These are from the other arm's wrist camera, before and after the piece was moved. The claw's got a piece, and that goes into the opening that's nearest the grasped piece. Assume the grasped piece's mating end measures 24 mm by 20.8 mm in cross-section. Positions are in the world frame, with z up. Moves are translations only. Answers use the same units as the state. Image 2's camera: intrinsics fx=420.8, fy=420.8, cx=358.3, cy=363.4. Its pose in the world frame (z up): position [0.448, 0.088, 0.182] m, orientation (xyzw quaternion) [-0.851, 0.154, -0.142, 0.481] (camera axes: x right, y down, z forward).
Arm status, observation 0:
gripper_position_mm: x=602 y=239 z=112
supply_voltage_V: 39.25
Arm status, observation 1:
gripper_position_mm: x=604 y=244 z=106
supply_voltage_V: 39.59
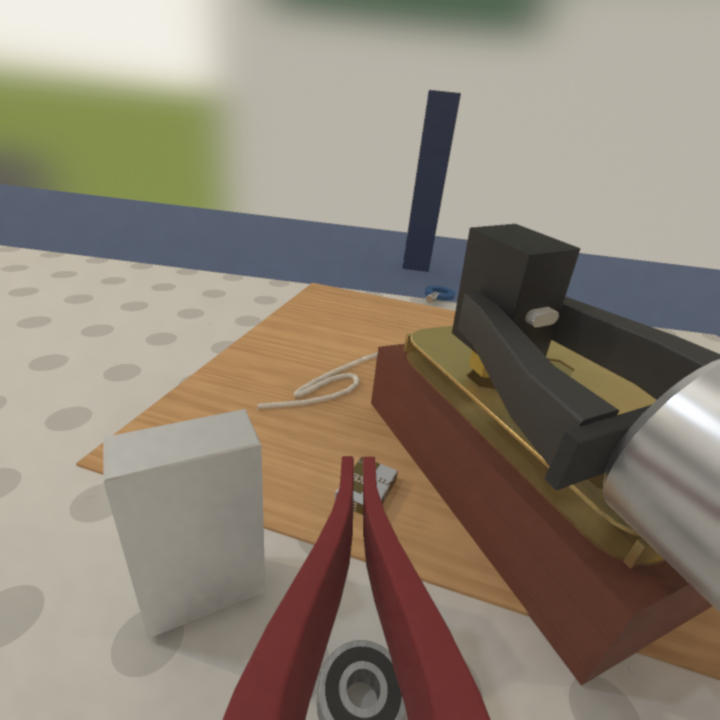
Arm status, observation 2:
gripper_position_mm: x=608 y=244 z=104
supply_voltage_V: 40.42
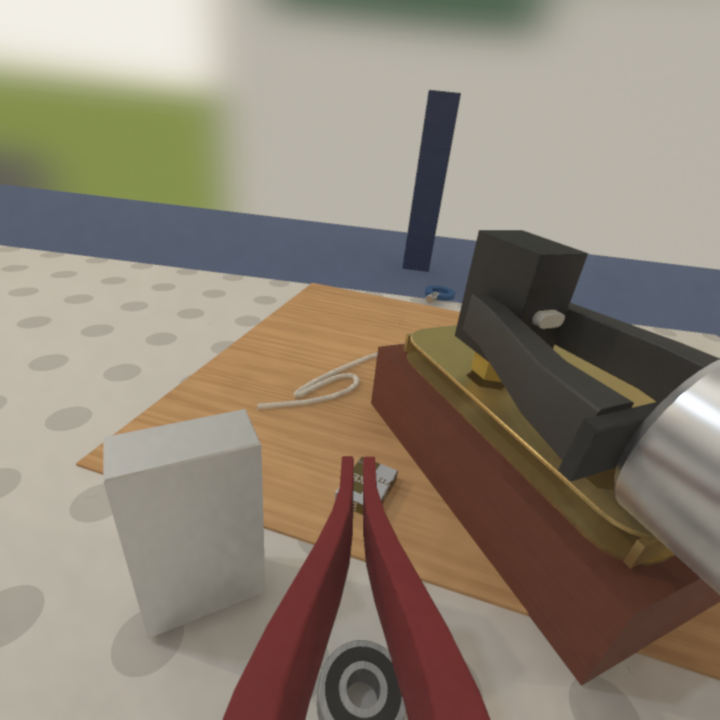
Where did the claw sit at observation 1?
x=604 y=244 z=106
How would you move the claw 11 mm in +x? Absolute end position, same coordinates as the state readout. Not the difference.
x=619 y=244 z=104
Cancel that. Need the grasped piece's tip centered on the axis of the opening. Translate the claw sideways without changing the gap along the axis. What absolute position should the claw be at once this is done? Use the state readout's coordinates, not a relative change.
x=606 y=244 z=104
